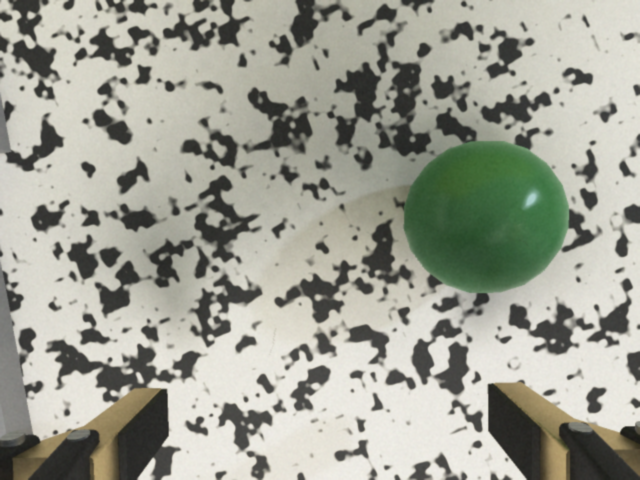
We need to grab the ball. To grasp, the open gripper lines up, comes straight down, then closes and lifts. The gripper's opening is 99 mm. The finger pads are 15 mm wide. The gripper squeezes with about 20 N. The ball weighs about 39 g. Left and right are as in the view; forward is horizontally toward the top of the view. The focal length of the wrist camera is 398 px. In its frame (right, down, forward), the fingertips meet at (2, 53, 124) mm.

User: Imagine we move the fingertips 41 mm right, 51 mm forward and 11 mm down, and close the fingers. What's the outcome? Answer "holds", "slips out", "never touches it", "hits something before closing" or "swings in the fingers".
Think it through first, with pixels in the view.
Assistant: Open fingertips: (302, 247) and (601, 241)
Their height above the table: 25 mm
Way in: clear.
The fingers overlap it by 25 mm from their tips.
Width at the pads: 49 mm
Once gripped, the pads press on it about 5° from head-on.
Weight: about 39 g
Center of mass: (480, 217), 9 mm horizontally from the middle of where it's gripped
The pads can hold that.
Answer: holds
